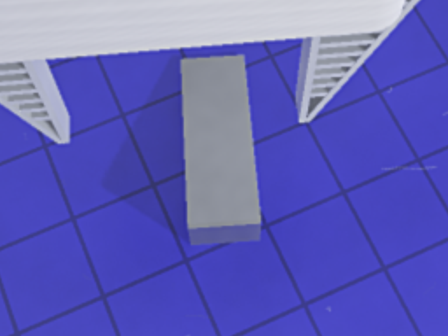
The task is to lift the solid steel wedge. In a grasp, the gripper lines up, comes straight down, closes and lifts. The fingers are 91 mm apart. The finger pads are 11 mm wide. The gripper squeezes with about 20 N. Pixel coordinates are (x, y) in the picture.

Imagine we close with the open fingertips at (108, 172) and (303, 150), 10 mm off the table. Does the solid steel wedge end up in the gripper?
Yes
